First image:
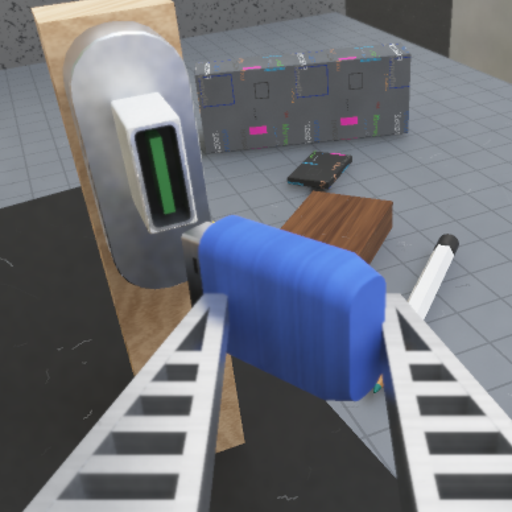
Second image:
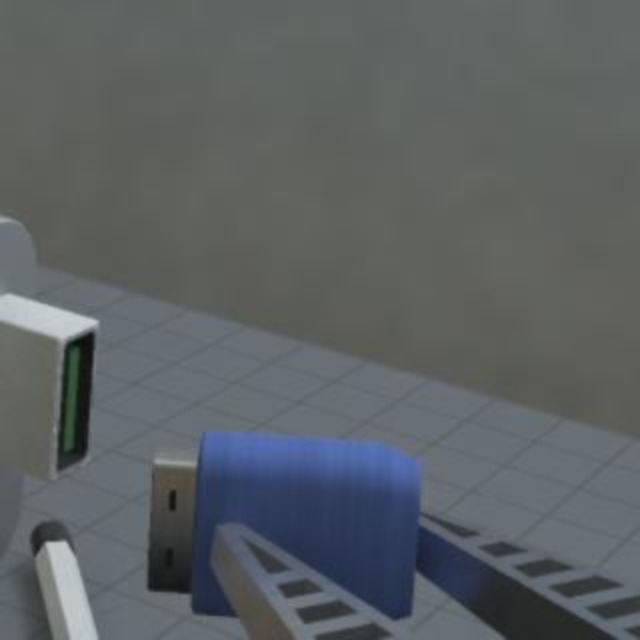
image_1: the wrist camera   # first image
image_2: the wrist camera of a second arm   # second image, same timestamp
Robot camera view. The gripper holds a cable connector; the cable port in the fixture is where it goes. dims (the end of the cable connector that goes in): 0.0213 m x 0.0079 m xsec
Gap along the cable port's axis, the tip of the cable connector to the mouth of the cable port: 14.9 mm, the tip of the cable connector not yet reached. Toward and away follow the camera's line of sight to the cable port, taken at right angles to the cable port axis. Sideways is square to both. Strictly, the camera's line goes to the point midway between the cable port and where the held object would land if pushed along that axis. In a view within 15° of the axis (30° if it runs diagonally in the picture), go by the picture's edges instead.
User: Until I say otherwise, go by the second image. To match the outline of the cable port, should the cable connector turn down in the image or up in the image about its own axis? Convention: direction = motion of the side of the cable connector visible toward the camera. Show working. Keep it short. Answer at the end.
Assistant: Across its tip, its midline runs from (148,583) to (155,453)
Matched to the cable port, that would run from (148,581) to (154,454)
So it's rolled about 4° up in the image
=> down
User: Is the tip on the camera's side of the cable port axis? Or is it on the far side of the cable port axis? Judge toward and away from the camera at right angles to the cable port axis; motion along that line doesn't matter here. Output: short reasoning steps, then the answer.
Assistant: The second image: tip at (151,518), cable port at (75,401)
The first image: tip at (201,273), cable port at (163,178)
Let g be the gap along the axis, d the offset away from the second image's camera, and s the offset downward in the second image
s ≈ 13.2 mm
In the second image it looks 17.0 mm out along the axis: 0.86 g + 0.52 d - 0.01 s = 17.0
In the first image it looks -3.8 mm across the axis (right is positive): 0.68 d - 0.73 s = -3.8
Solving: g = 14.7 mm, d = 8.6 mm
=> far side
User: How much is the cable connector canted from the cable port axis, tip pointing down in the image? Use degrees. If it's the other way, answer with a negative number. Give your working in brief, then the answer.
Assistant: Tip at (151,518)
30 mm back along its center line: (343,533)
If it were straight, that would be at (318,578)
The difference has a component of 50.0 px up in the image
At about 6.7 px/mm, that's 50.0 / 6.7 = 7.5 mm
Its tail end leans asin(7.5 / 30) = 14° that way, so its tip points down in the image
=> 14
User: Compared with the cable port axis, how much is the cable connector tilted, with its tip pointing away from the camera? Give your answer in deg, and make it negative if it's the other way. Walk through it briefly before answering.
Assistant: If it were straight, the cable connector would be seen about 62° from end-on
It's seen about 86° from end-on
Its tail end leans 86 - 62 = 24° away from the camera, so its tip points towards the camera
=> -24
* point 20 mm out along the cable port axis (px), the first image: (188,218)
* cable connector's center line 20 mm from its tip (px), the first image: (274,303)
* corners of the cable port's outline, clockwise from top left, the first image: (132,132), (174,123), (191,219), (154,229)
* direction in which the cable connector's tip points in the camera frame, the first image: [-0.77, -0.30, 0.56]
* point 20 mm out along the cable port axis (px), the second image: (181,436)
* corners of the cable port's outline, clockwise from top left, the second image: (64,343), (95,329), (86,457), (55,474)
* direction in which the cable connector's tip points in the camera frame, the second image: [-1.00, -0.06, 0.06]
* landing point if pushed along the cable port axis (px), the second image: (74,490)
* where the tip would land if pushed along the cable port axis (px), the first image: (182,241)
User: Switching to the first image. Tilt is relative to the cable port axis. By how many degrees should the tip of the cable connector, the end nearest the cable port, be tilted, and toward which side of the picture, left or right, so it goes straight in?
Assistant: 27° to the right
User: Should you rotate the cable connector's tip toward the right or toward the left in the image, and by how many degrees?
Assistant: Toward the right, 27°
